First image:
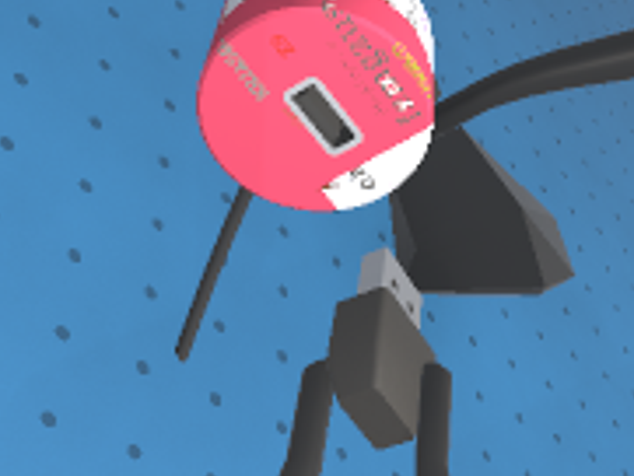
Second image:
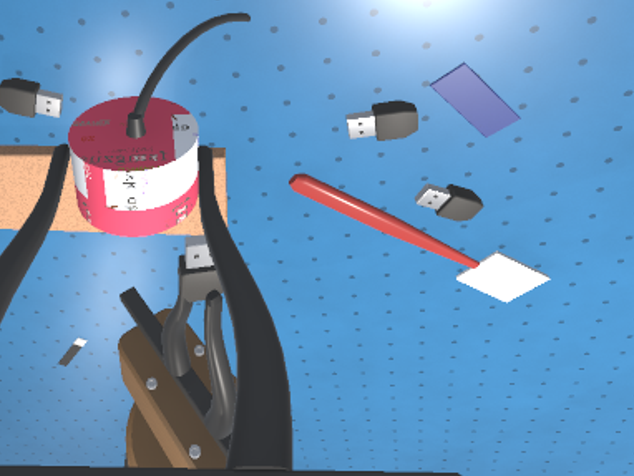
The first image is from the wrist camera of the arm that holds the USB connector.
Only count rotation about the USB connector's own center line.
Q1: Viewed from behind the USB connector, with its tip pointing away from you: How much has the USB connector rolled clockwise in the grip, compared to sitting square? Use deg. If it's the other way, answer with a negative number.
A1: -26
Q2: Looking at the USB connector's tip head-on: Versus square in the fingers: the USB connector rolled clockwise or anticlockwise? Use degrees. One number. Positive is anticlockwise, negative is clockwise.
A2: -26
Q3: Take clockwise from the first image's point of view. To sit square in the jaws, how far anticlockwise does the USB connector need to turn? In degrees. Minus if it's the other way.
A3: -26
